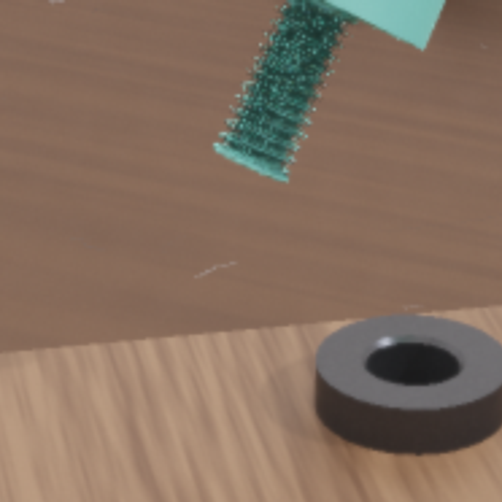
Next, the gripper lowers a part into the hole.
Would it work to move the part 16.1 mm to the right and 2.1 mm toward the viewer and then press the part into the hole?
Not yet. Tilt the part's back end 23.6 deg to the left and 21.0 deg toward the viewer, pivoting on its leading end. Then make that move, and slide it straight in.
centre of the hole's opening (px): (413, 360)
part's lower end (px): (249, 166)
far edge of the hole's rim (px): (412, 337)
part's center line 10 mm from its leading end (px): (292, 67)
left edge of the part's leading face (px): (212, 148)
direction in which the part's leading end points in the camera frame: [-0.42, 0.88, 0.21]
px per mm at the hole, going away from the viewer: 4.9
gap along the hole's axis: 19.3 mm
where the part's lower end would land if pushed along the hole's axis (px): (251, 346)
